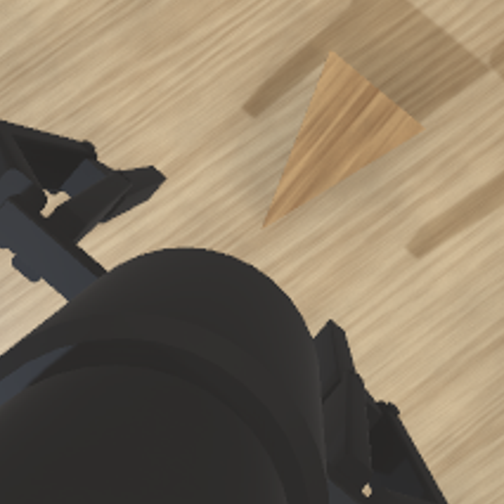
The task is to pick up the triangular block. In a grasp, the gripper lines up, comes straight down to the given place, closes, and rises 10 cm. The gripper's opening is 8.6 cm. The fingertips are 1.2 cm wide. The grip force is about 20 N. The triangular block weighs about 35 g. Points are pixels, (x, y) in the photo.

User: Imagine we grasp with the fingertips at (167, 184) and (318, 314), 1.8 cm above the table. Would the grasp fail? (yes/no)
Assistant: yes
